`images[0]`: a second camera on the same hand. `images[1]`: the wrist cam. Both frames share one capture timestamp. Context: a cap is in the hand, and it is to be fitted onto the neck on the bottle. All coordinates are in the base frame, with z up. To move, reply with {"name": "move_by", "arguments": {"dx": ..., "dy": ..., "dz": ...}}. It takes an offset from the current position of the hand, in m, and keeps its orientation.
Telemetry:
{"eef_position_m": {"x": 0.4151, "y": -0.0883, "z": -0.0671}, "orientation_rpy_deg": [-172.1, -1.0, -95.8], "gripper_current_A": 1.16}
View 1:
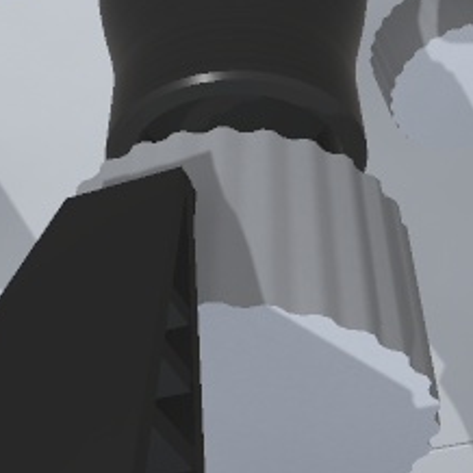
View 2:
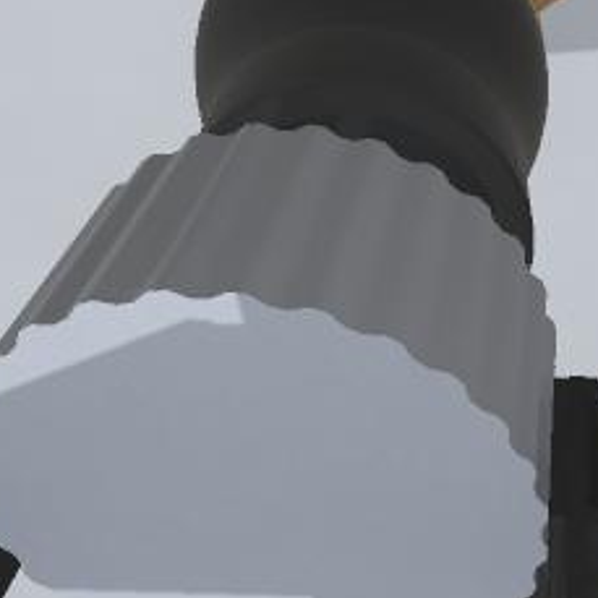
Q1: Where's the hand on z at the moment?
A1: -0.0671

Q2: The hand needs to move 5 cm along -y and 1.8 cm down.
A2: {"name": "move_by", "arguments": {"dx": 0.0000, "dy": -0.0500, "dz": -0.0180}}
